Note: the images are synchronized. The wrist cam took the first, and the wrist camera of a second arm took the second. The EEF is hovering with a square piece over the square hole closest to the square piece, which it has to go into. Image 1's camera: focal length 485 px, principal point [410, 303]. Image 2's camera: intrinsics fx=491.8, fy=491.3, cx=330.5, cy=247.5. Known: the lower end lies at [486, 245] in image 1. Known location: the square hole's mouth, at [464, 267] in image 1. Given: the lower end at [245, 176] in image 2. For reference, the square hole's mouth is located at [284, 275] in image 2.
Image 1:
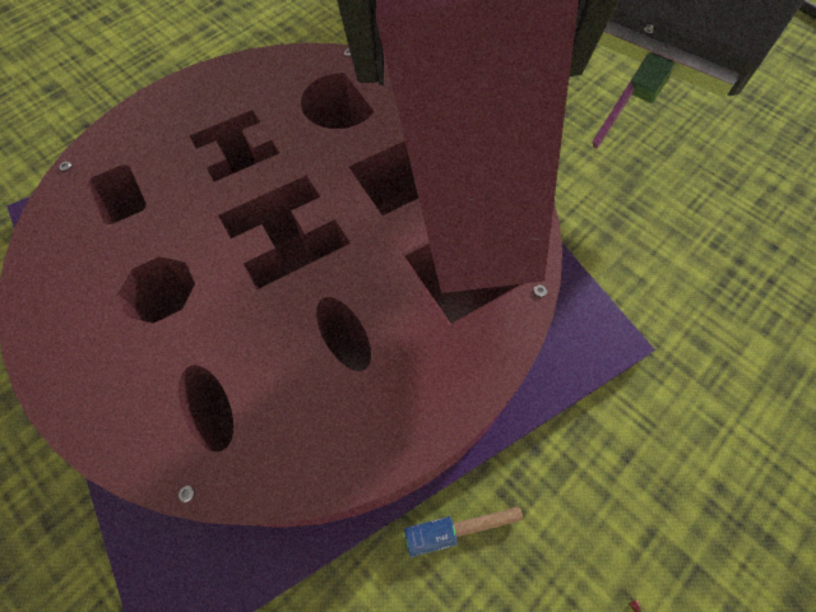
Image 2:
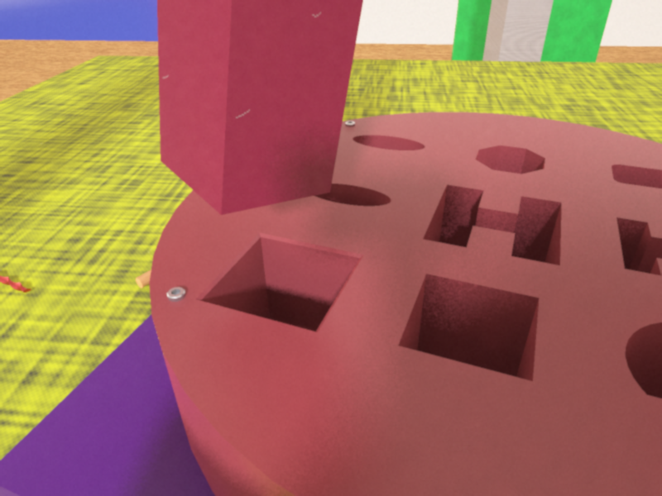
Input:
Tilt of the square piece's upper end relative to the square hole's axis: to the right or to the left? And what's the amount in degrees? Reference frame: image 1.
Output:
Left, 10°

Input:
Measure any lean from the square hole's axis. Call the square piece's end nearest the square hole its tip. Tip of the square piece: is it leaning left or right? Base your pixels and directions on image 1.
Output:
Right.

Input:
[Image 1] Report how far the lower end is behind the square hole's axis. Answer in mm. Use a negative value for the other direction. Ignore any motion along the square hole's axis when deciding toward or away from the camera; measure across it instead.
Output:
-8

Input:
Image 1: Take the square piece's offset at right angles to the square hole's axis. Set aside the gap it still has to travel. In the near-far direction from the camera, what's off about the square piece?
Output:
It's too near the camera.

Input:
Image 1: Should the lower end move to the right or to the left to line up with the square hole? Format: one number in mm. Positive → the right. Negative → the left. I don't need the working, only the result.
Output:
-7

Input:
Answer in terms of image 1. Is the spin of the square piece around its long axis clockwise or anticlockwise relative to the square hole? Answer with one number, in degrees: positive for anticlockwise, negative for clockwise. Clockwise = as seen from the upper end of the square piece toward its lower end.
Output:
-29

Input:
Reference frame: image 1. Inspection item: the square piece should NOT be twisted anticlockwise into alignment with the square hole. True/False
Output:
False

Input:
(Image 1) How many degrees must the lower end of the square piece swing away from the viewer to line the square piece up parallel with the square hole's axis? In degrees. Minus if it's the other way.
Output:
1
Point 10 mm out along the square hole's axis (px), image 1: [466, 255]
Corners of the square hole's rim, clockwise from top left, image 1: [404, 254], [475, 217], [525, 280], [451, 322]
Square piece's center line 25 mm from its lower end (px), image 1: [483, 199]
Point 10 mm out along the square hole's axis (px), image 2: [282, 249]
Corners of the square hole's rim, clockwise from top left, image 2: [260, 234], [360, 255], [315, 329], [200, 298]
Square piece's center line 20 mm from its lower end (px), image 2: [250, 107]
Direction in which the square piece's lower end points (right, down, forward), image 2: [-0.16, 0.84, 0.51]
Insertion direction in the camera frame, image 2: [0.01, 0.83, 0.56]
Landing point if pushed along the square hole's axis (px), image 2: [256, 267]
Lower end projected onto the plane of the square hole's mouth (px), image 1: [476, 287]
